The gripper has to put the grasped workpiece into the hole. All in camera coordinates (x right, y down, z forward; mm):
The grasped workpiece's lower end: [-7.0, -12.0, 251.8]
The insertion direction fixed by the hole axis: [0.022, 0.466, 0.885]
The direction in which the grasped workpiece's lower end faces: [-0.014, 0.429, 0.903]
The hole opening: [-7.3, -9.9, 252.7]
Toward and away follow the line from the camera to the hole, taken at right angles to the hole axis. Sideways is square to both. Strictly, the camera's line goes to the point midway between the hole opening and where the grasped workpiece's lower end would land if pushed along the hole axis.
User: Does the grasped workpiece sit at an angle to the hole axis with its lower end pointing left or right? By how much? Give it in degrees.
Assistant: left, 2°
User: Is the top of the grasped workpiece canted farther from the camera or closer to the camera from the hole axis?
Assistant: closer
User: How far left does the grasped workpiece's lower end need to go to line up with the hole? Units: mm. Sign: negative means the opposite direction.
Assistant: 0.4
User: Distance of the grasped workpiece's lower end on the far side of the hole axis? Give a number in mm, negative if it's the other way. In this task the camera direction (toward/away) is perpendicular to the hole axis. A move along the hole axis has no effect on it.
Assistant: 1.4
